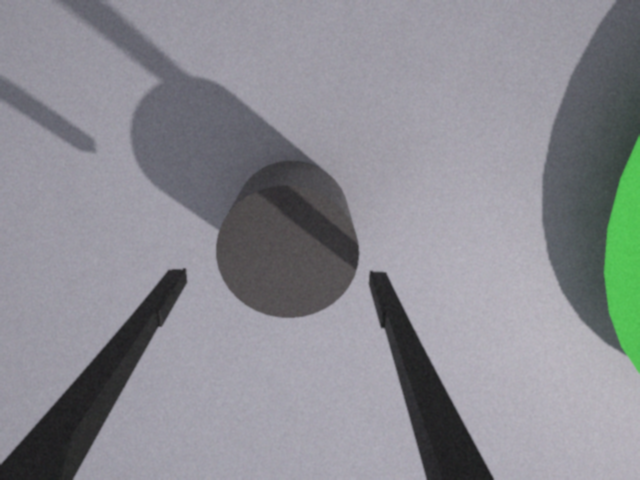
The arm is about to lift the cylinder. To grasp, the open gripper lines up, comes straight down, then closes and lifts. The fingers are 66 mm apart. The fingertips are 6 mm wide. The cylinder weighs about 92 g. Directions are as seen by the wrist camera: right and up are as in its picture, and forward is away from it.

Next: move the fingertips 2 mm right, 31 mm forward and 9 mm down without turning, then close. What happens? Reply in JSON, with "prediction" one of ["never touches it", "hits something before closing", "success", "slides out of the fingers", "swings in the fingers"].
{"prediction": "slides out of the fingers"}

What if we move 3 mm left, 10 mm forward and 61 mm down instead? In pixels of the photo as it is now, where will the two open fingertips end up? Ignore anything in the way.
(187, 430) and (358, 430)

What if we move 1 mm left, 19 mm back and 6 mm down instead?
(165, 297) and (372, 300)
